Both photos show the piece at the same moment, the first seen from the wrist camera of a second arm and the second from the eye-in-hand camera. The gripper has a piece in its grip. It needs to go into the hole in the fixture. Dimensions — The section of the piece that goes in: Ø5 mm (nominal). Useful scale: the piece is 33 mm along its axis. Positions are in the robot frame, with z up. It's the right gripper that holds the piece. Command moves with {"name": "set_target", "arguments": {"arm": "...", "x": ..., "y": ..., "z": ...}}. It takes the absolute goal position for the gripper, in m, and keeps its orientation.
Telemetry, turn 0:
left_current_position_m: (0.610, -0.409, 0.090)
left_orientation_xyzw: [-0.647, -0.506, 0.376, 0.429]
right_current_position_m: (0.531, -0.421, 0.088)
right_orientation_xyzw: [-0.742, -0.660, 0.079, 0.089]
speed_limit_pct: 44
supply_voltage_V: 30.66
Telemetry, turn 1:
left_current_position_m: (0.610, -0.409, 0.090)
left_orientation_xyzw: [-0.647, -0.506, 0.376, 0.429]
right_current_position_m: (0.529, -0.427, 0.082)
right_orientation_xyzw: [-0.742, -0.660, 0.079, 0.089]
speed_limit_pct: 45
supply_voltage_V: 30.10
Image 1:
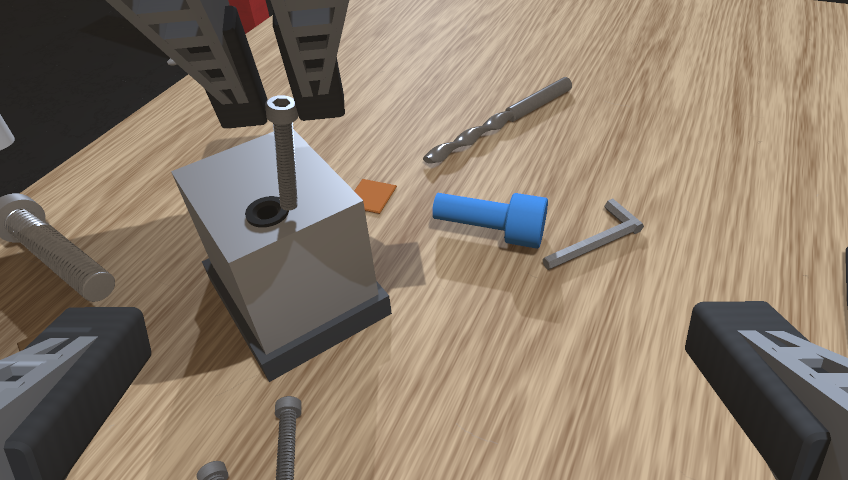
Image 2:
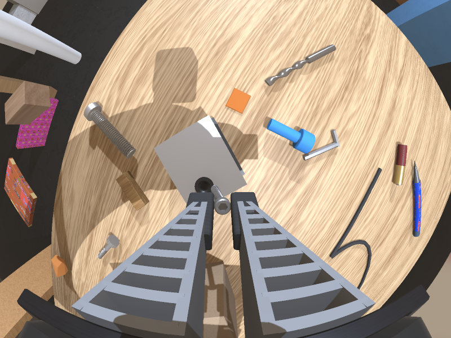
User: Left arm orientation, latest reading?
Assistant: [-0.647, -0.506, 0.376, 0.429]
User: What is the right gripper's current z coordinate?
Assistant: 0.082 m
